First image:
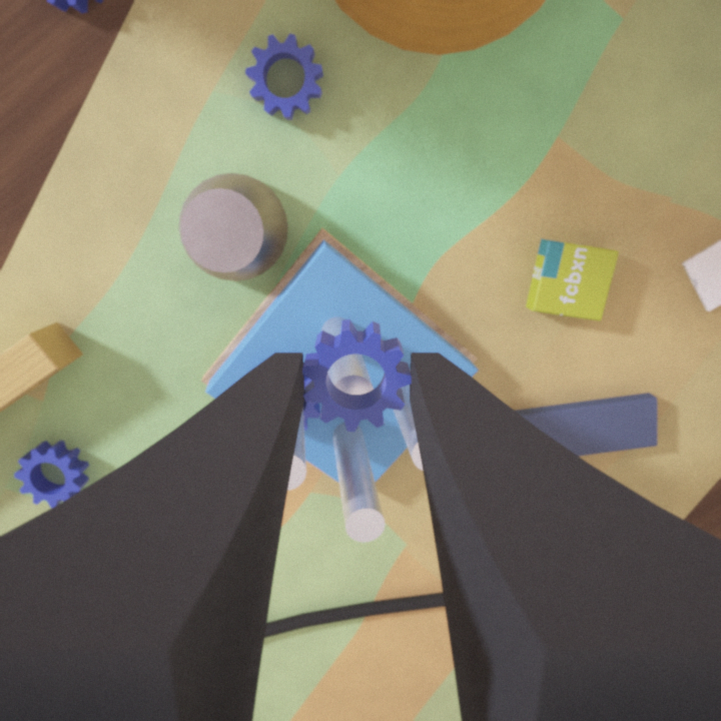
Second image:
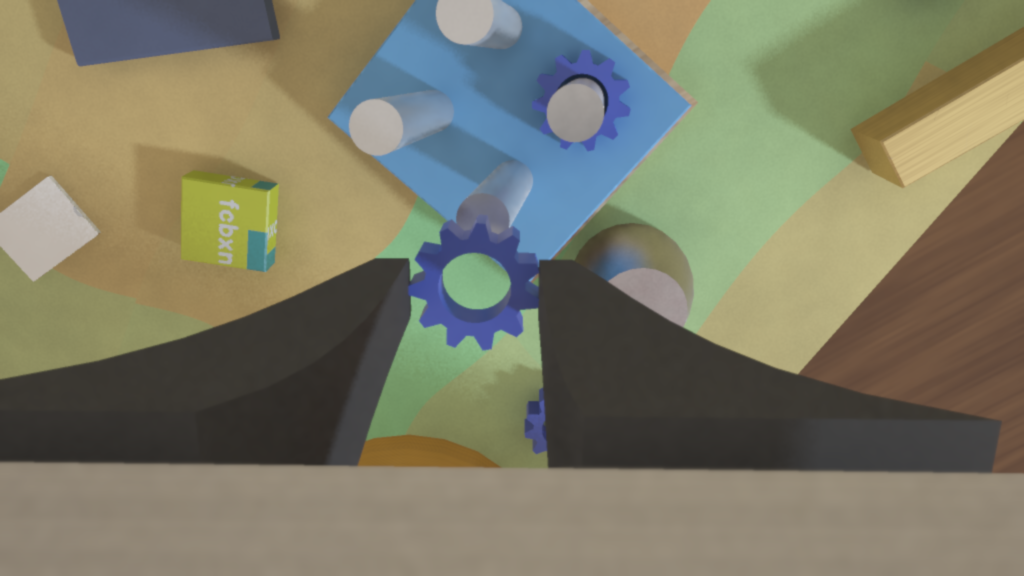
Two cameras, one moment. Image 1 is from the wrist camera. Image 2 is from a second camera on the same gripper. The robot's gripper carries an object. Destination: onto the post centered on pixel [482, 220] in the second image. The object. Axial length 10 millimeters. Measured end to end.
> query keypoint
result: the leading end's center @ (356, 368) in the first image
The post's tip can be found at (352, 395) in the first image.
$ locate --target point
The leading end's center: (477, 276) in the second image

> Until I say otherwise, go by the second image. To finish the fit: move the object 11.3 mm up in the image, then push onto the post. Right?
Not yet. Tilt the object's rear end 5.9 degrees left, pivoting on its leading end. Then make that move, and push it straight on.

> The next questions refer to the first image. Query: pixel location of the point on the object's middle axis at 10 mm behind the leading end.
(356, 382)

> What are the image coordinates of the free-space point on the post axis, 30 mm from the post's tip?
(364, 442)

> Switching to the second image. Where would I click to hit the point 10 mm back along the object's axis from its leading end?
(474, 288)

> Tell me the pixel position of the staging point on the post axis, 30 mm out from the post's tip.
(460, 249)

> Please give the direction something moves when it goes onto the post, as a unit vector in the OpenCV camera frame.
[0.11, -0.28, 0.95]

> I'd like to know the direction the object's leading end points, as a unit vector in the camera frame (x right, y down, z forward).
[0.01, -0.27, 0.96]

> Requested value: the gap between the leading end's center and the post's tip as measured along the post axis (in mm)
8.1

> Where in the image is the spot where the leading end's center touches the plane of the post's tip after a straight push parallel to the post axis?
(482, 267)

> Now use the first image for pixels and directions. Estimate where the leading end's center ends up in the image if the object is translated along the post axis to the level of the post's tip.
(353, 358)

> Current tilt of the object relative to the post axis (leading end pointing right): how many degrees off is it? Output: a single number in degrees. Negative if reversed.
5.8

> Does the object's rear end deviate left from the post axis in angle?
Yes
